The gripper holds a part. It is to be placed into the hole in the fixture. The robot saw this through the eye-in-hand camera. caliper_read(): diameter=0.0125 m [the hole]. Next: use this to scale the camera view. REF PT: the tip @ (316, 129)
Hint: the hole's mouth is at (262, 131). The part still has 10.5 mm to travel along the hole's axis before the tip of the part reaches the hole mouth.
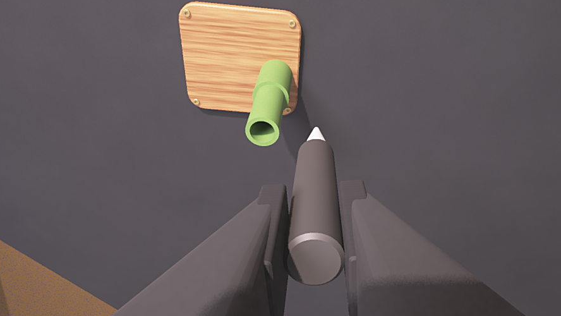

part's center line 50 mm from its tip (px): (315, 168)
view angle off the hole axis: 33 degrees
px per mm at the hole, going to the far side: 1.7
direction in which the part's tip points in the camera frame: [-0.01, -0.36, 0.93]
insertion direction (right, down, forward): [0.01, -0.60, 0.80]
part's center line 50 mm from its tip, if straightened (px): (313, 201)
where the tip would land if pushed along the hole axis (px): (316, 118)
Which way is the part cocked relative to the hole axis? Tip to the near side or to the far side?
far side
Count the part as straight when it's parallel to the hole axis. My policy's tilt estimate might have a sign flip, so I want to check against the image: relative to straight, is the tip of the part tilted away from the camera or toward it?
The tip is tilted away from the camera.
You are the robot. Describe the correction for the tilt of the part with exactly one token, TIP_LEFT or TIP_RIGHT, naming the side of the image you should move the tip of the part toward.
TIP_LEFT
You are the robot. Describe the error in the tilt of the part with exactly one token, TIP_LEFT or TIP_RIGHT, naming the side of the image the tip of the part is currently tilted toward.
TIP_RIGHT
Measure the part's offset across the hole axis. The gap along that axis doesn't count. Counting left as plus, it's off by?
-25 mm
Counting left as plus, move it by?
25 mm
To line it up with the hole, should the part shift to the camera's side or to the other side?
the other side
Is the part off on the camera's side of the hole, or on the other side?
the camera's side
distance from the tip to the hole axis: 28 mm
